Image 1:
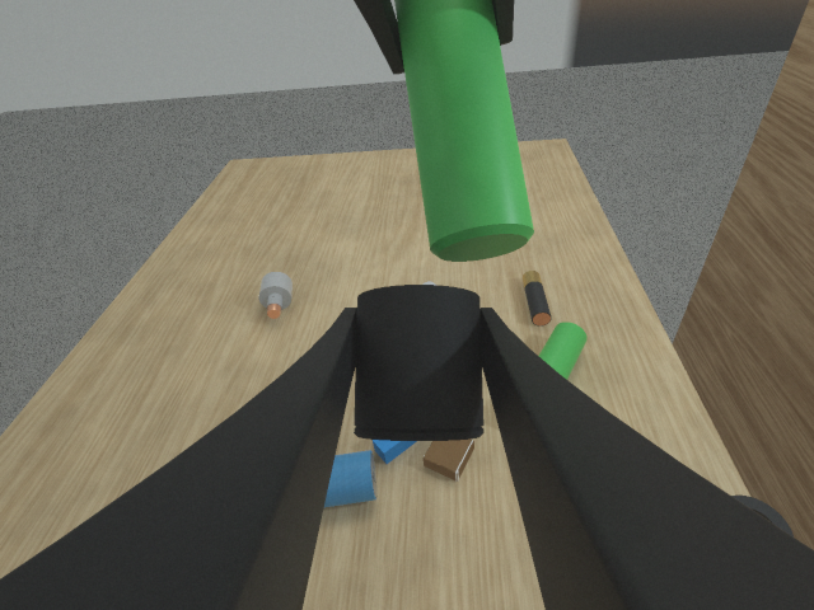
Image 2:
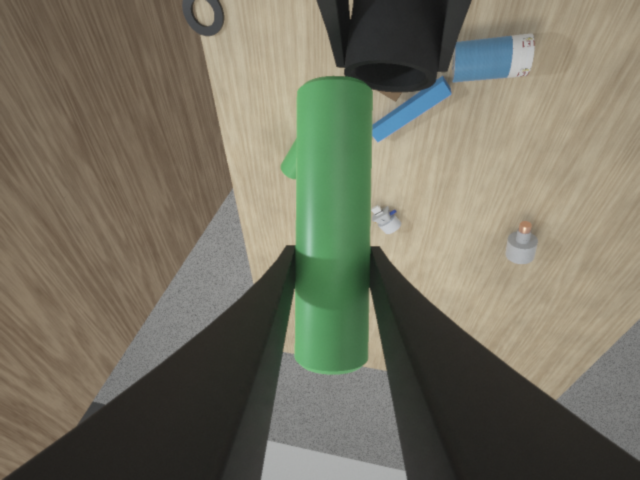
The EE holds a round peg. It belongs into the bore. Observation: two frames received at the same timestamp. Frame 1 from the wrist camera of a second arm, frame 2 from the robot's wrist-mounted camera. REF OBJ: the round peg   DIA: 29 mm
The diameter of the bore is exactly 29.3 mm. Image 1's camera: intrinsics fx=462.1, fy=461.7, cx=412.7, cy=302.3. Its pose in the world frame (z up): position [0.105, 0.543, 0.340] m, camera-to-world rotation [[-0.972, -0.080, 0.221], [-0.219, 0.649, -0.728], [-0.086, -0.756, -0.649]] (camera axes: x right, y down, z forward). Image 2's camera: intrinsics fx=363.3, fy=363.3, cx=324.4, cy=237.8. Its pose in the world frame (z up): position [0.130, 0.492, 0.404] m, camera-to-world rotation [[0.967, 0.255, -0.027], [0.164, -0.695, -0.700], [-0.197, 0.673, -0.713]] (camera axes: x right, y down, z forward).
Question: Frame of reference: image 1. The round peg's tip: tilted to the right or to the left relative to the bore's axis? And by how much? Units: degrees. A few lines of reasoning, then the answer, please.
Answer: Tip at (482, 249)
50 mm back along its center line: (456, 87)
If it were straight, that would be at (477, 90)
The difference has a component of 21.5 px to the left
At about 3.38 px/mm, that's 21.5 / 3.38 = 6.4 mm
Its tail end leans asin(6.4 / 50) = 7° that way, so its tip points to the right
So: 7° right

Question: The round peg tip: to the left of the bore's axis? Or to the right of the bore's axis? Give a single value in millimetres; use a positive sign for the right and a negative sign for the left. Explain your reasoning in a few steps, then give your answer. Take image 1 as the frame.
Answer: Tip at (482, 249), bore at (418, 299)
Gap along the axis ≈ 10.6 mm
Pushed straight in, it lands at (483, 285)
Its miss has a component of 65.0 px to the right
Scale that way ≈ 3.43 px/mm
Offset = 65.0 / 3.43 = 19.0 mm
So: 19.0

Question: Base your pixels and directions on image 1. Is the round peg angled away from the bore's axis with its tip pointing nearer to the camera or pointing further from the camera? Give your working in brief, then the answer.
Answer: Tip at (482, 249)
50 mm back along its center line: (456, 87)
If it were straight, that would be at (477, 90)
The difference has a component of 5.3 px nearer to the camera
At about 2.2 px/mm, that's 5.3 / 2.2 = 2.4 mm
Its tail end leans asin(2.4 / 50) = 3° that way, so its tip points further from the camera
So: Further

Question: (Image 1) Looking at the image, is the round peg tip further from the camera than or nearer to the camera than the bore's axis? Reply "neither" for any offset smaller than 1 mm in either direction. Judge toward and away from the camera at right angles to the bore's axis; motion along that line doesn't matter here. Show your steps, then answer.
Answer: Image 1: tip at (482, 249), bore at (418, 299)
Image 2: tip at (334, 88), bore at (389, 78)
Let g be the gap along the axis, d the offset away from image 1's camera, and s the offset to the right in image 1
s ≈ 18.9 mm
In image 1 it looks 14.0 mm out along the axis: 0.98 g - 0.21 d + 0.01 s = 14.0
In image 2 it looks 5.4 mm out along the axis: 0.95 g + 0.31 d + 0.02 s = 5.4
Solving: g = 10.6 mm, d = -16.3 mm
So: Nearer

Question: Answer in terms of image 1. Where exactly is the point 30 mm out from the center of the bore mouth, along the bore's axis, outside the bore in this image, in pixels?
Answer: (418, 208)

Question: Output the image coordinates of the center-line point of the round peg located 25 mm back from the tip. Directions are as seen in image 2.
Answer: (334, 155)

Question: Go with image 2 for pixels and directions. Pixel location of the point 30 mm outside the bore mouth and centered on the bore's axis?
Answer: (378, 151)

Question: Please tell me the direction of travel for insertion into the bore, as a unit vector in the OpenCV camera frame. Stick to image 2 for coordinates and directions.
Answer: [0.13, -0.99, -0.11]

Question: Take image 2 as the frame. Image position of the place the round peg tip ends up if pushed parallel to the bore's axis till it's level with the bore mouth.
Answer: (338, 60)
